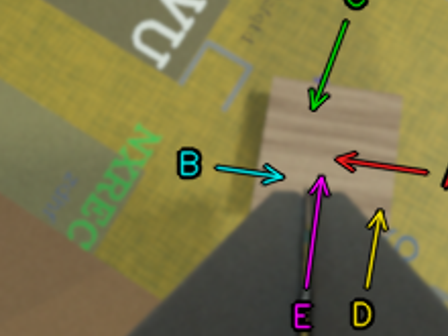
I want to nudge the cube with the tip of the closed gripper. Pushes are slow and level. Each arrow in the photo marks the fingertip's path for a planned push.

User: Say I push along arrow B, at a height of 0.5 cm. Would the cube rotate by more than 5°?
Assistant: Yes
